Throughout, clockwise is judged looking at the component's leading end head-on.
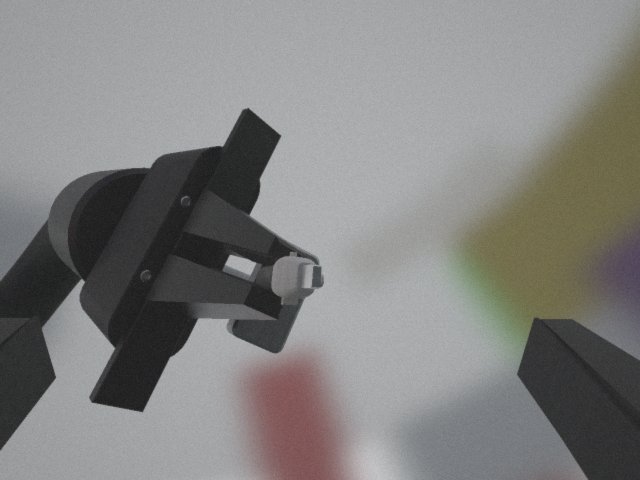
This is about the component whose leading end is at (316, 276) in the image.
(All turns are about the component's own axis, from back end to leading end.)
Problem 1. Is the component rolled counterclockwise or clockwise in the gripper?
counterclockwise
